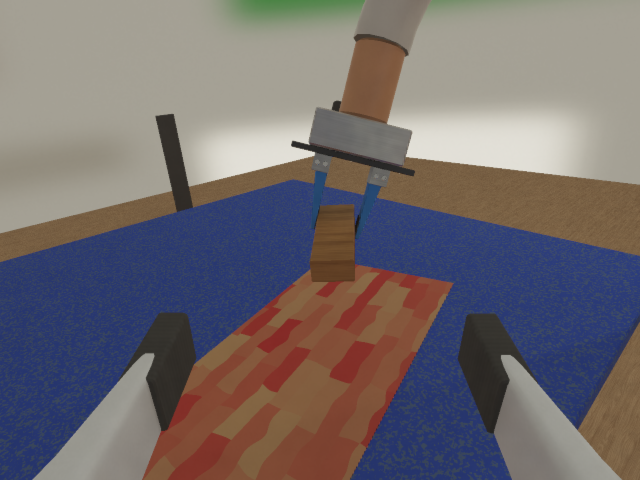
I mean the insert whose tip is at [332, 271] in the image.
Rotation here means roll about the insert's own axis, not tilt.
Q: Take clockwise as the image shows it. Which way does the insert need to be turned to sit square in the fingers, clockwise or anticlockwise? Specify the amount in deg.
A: Clockwise, 17.5°
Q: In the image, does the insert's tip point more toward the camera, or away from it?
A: Toward
